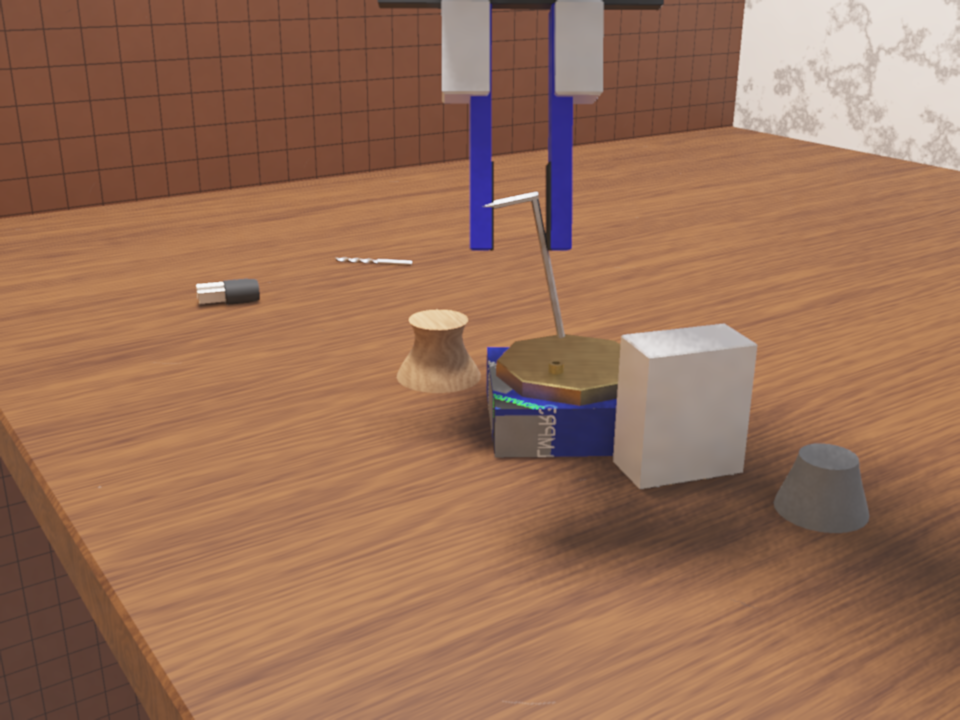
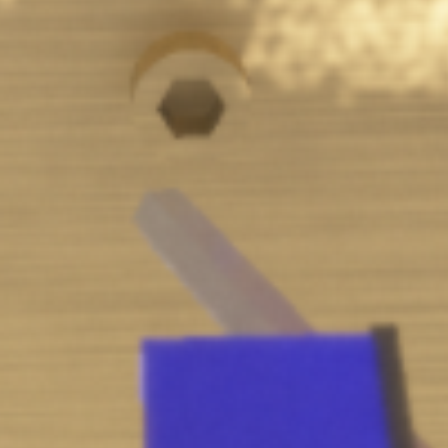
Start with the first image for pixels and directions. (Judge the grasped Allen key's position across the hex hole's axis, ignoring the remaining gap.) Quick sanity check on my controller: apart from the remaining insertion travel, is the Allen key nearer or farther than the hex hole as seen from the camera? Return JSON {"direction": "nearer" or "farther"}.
{"direction": "farther"}
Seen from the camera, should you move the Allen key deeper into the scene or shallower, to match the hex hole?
Shallower
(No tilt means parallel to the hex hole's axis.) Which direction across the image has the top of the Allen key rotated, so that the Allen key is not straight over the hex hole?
Left
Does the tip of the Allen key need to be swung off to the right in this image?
No.
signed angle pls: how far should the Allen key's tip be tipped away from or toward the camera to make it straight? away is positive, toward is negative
-4°
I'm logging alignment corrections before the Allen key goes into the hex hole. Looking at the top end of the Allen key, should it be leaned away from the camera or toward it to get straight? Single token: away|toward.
away
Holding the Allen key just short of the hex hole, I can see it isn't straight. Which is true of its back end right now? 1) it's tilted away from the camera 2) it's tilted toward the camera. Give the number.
2
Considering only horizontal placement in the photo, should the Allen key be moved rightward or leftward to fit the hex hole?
It should be moved leftward.
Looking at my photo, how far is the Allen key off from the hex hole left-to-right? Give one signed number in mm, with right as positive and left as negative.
+1.6 mm
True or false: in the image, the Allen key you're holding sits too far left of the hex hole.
False
